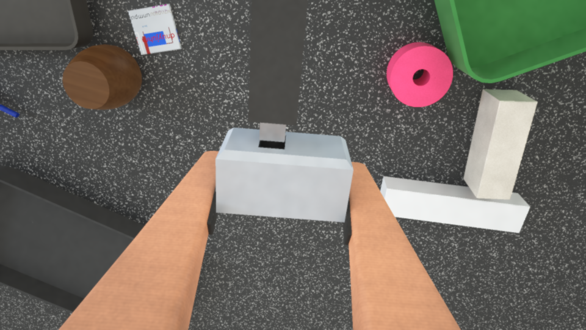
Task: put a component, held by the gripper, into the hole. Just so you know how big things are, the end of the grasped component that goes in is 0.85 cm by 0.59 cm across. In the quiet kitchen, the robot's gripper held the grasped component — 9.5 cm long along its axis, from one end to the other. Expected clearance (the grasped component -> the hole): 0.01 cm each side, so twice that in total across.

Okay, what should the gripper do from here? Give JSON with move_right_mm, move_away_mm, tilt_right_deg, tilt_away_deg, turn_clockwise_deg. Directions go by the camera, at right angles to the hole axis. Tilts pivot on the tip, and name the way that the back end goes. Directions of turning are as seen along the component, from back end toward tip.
{"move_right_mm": 0.0, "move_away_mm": 0.0, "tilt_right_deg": 0, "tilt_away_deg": 0, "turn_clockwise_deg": 0}
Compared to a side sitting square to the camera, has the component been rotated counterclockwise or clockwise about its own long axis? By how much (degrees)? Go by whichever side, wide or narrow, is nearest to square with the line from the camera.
2° clockwise
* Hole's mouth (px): (272, 140)
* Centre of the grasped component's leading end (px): (273, 134)
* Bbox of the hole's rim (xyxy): [258, 133, 285, 149]
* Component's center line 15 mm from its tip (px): (276, 72)
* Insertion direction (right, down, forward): [-0.08, 0.89, 0.45]
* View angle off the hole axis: 67°
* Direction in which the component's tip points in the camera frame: [-0.08, 0.89, 0.45]
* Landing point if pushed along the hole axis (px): (272, 140)
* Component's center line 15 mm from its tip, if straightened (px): (276, 72)
